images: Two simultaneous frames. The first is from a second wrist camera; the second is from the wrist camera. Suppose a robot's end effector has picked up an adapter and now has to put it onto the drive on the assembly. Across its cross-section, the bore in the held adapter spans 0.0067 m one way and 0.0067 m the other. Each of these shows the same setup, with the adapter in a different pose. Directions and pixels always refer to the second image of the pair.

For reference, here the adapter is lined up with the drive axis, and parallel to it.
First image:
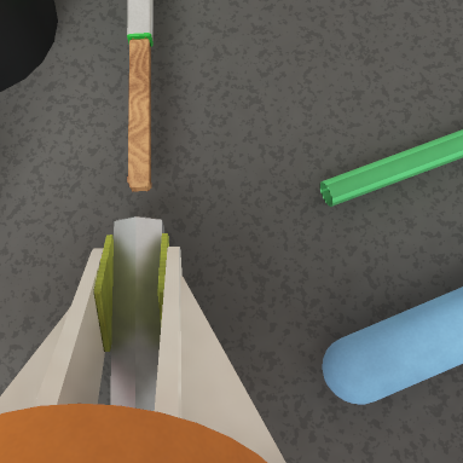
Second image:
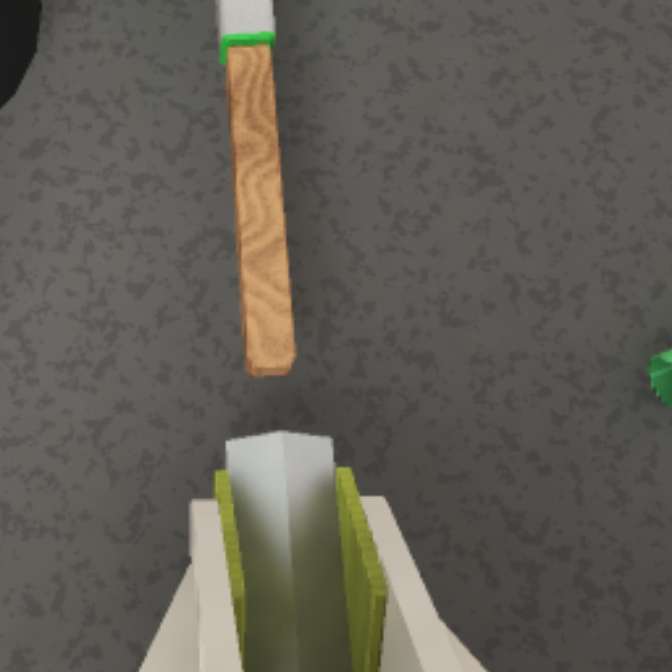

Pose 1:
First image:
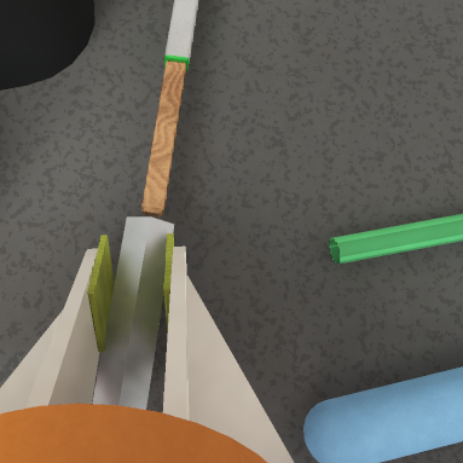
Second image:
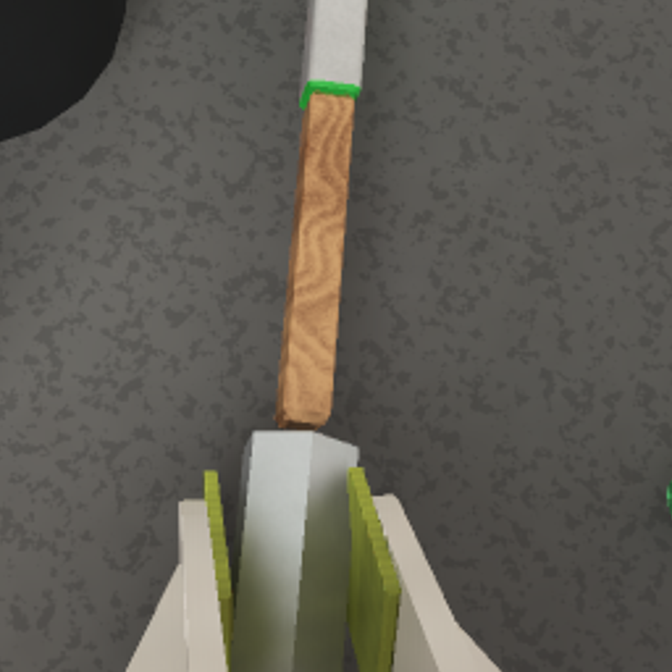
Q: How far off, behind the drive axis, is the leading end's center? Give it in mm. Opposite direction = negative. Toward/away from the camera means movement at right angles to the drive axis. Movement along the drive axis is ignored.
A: 0.0

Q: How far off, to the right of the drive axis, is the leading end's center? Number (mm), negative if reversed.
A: 0.0

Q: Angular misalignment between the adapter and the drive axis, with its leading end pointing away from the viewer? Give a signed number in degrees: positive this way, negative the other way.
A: 0

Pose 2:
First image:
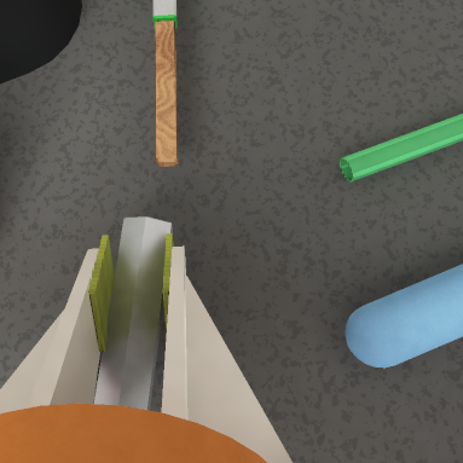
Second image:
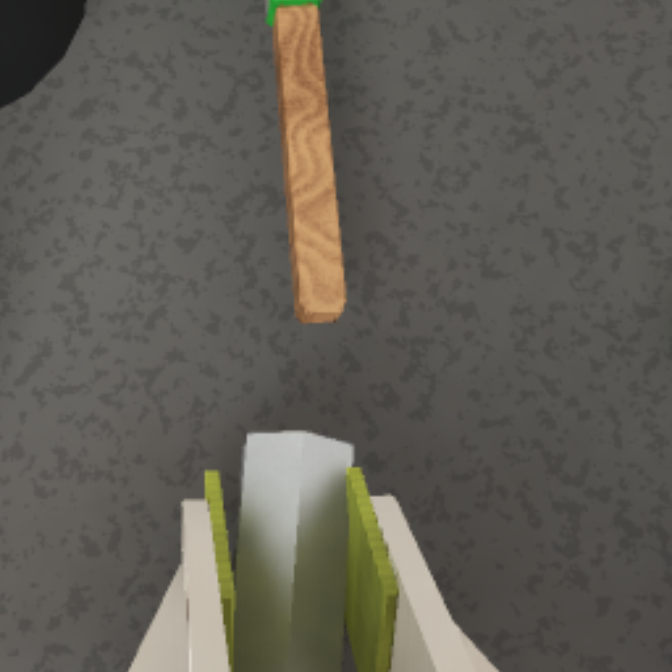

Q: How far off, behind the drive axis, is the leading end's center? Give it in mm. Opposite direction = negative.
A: -4.1

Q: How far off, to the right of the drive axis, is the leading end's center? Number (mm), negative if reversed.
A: -4.7

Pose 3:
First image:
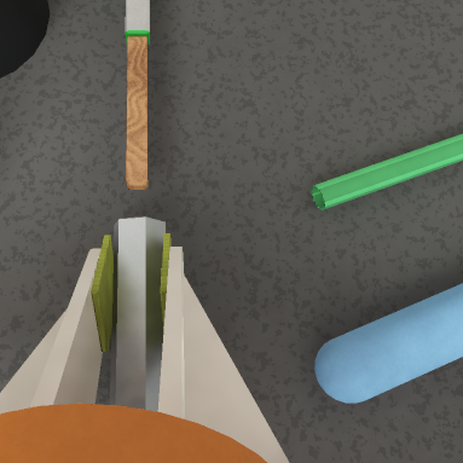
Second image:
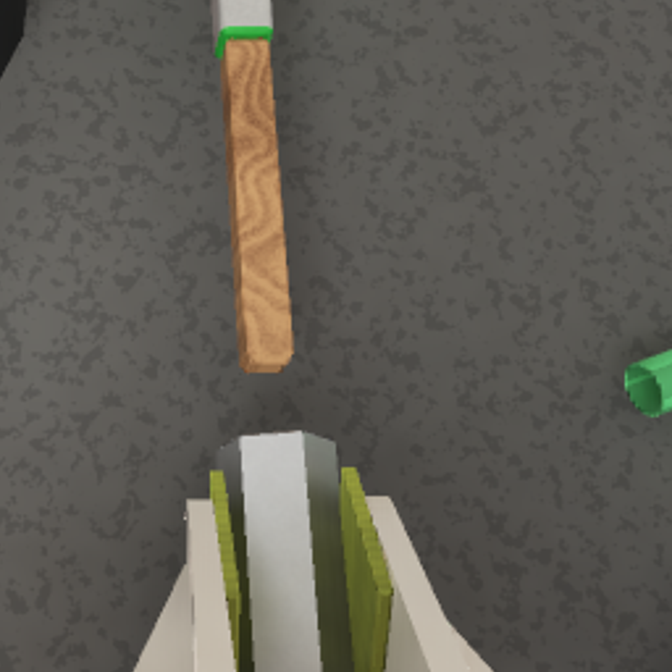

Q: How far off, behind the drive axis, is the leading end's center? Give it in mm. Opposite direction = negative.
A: 1.5

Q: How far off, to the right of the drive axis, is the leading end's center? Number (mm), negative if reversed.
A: 0.3

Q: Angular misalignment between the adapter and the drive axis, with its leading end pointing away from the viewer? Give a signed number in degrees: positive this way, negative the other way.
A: 0

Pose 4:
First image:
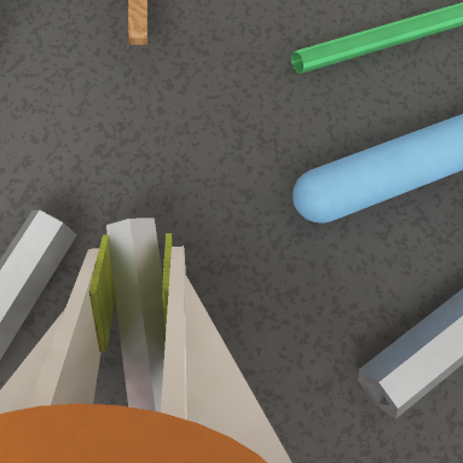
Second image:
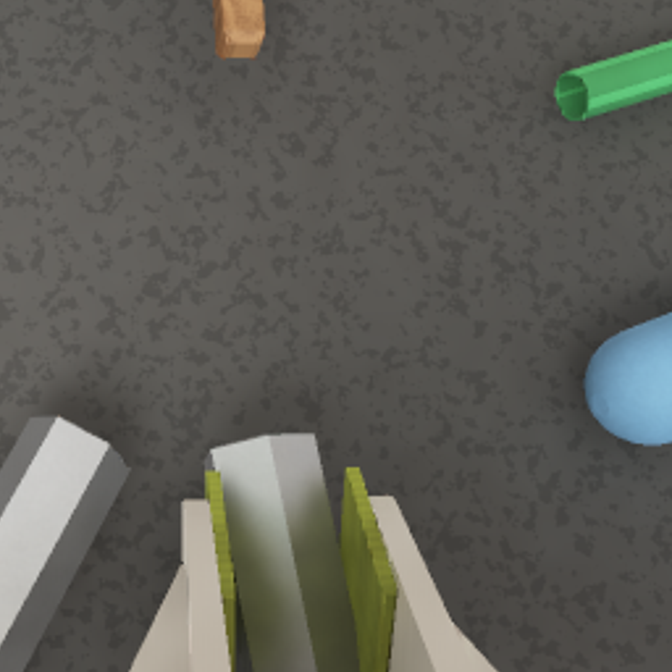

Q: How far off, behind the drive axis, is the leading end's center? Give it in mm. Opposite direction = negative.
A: -0.9

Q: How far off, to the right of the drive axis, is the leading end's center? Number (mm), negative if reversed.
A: -1.5

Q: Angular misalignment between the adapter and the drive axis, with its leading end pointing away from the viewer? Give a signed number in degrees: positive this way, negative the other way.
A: -4

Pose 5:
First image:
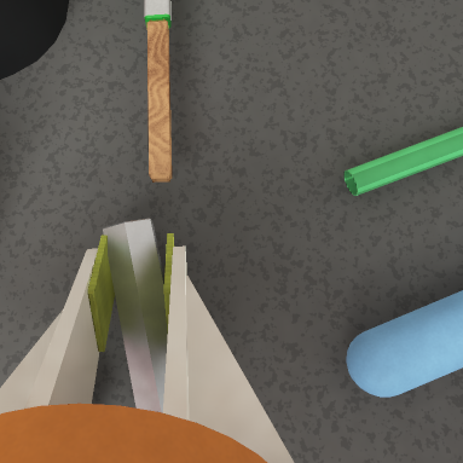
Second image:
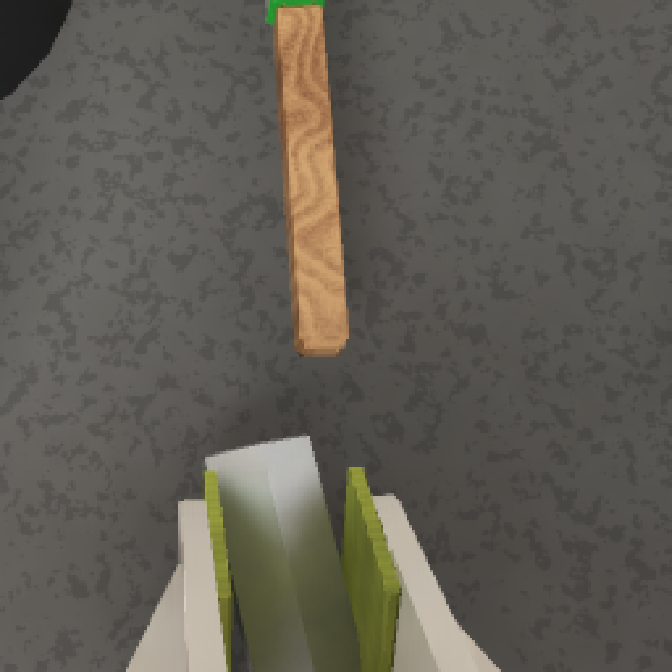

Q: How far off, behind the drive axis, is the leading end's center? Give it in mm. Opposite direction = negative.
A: 0.1

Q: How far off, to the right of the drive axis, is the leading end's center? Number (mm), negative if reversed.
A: -9.6

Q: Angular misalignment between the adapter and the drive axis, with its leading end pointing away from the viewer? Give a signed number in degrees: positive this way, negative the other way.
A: -6
